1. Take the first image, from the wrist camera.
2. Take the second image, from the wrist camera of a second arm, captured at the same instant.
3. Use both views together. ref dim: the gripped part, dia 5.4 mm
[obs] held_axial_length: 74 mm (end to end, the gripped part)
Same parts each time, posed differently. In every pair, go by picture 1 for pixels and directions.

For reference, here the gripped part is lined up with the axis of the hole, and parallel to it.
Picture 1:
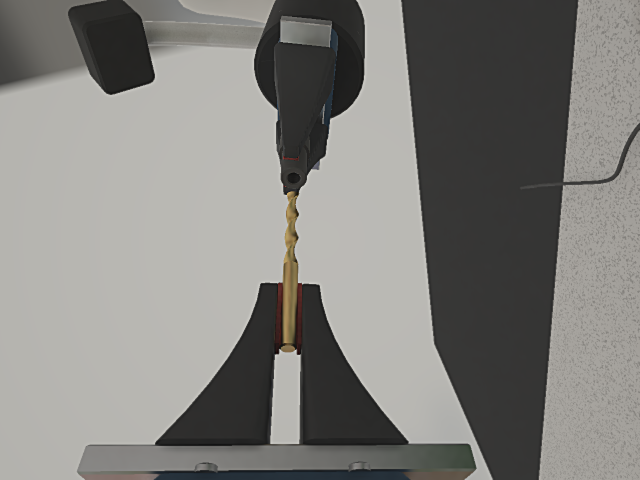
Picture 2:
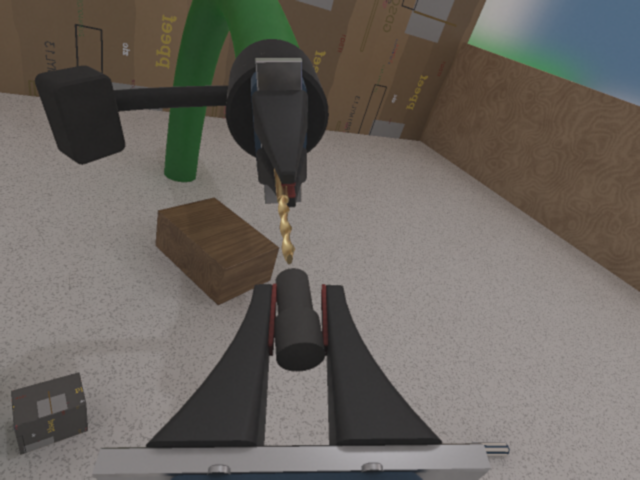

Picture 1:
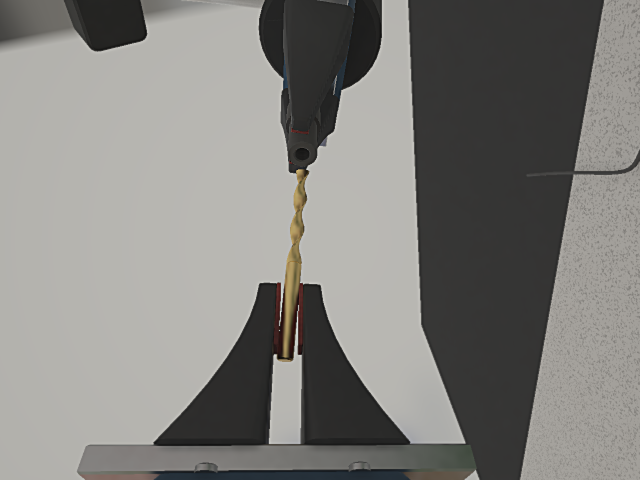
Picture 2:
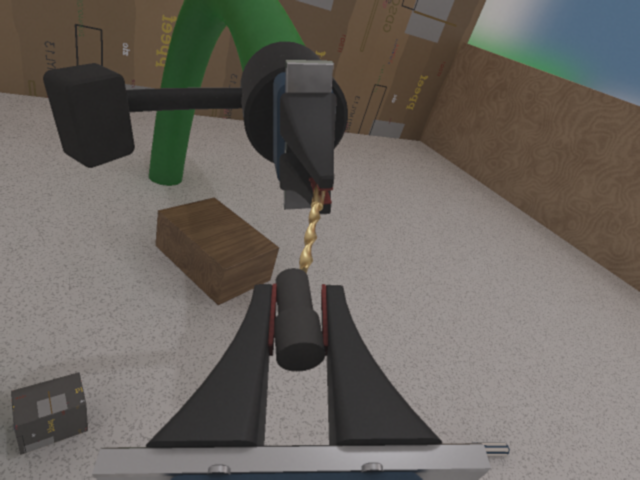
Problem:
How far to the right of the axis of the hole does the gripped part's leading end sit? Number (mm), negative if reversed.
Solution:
0.4
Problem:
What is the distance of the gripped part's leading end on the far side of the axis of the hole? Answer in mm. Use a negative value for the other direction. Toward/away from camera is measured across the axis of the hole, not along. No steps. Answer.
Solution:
4.9
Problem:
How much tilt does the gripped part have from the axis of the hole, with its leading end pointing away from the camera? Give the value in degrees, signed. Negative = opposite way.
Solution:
-14
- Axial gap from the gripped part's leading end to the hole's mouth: 4.1 mm

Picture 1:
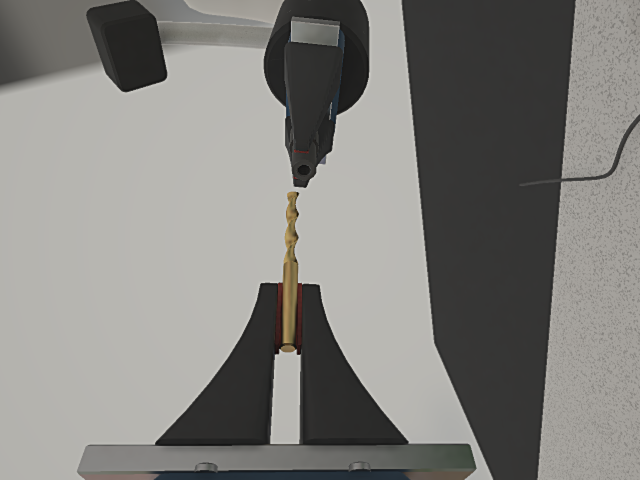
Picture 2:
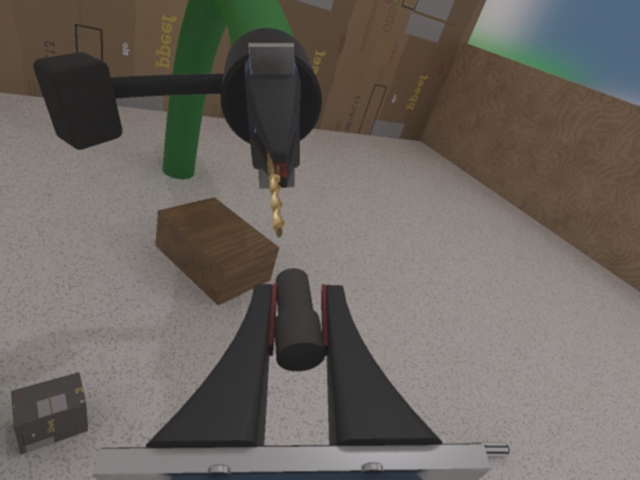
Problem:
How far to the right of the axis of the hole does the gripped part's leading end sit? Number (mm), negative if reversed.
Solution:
-4.7
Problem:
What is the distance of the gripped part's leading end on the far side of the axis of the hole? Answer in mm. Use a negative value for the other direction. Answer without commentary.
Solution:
-3.3
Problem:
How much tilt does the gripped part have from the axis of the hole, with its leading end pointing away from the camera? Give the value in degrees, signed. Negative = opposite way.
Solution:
0
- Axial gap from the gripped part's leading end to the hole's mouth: 21.8 mm
